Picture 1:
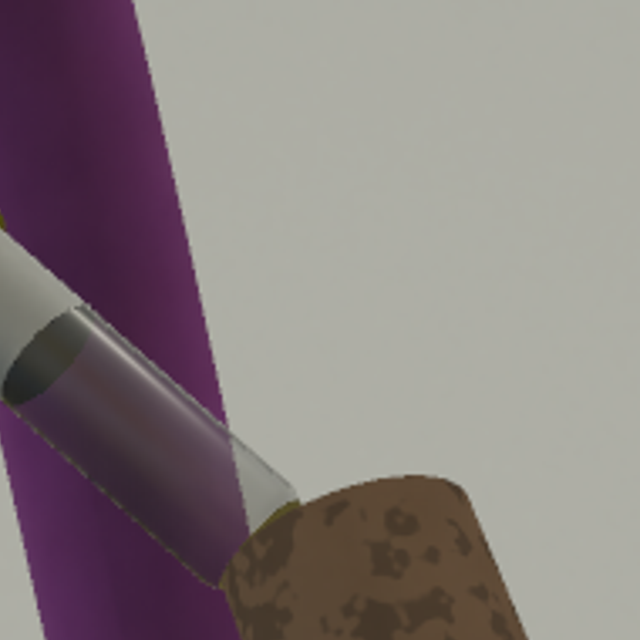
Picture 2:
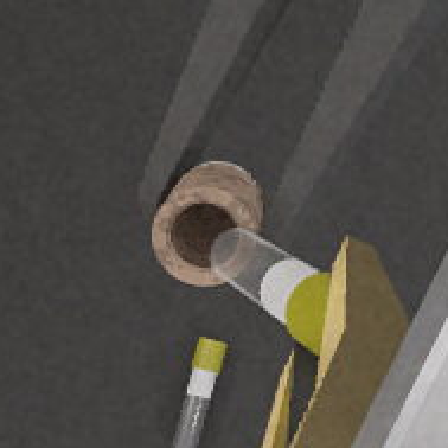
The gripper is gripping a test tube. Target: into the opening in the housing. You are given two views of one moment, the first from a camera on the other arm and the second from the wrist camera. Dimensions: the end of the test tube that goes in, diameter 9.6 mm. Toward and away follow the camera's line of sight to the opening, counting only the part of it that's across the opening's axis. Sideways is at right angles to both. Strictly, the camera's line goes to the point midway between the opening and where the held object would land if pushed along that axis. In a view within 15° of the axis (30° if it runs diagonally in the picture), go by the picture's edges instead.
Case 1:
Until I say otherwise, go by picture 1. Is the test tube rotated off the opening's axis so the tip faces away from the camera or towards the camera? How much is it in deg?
away, 11°

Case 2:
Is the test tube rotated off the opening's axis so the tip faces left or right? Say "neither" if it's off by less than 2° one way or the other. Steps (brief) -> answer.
Tip at [260, 545]
20 mm back along its center line: [66, 372]
If it were straight, that would be at [179, 324]
The difference has a component of 120.4 px left
At about 13.17 px/mm, that's 120.4 / 13.17 = 9.1 mm
Its rear end leans asin(9.1 / 20) = 27° that way, so its tip points right
=> right
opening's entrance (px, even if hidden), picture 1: [347, 547]
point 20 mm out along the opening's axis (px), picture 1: [261, 325]
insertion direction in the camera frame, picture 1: [0.33, 0.85, -0.41]
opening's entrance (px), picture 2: [204, 236]
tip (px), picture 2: [232, 252]
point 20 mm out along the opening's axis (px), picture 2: [187, 271]
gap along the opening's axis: 2.6 mm
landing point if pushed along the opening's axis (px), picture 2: [234, 248]
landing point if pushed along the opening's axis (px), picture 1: [271, 575]
